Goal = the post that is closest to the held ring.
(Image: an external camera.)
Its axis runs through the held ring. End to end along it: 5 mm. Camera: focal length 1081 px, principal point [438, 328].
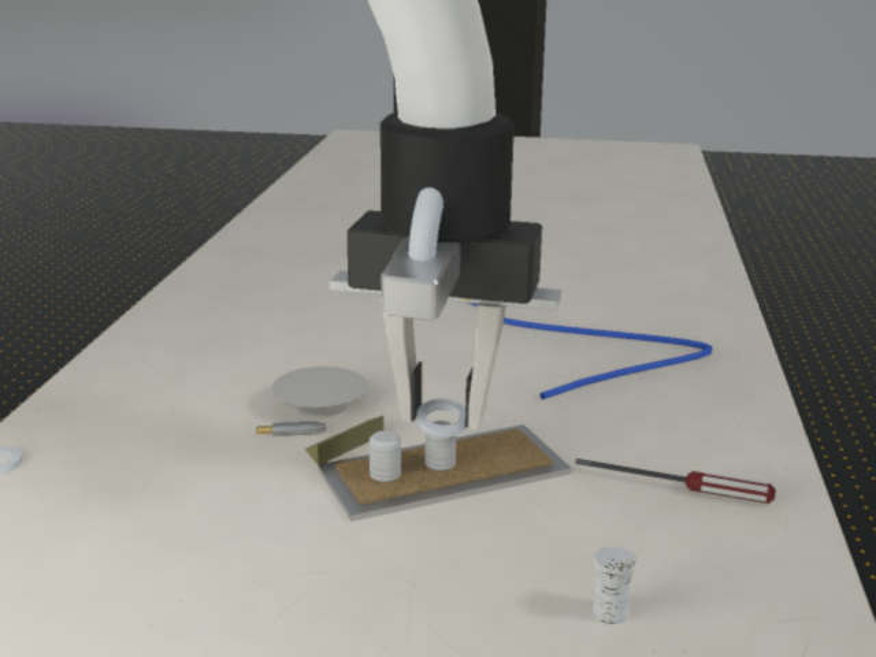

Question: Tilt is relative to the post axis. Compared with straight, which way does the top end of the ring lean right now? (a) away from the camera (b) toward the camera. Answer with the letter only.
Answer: b

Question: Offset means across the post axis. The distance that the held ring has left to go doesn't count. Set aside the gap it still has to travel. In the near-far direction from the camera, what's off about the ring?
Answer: It's too near the camera.

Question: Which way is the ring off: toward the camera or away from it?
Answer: Toward the camera, 6 mm.

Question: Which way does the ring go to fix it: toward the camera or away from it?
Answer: Away from the camera, 6 mm.
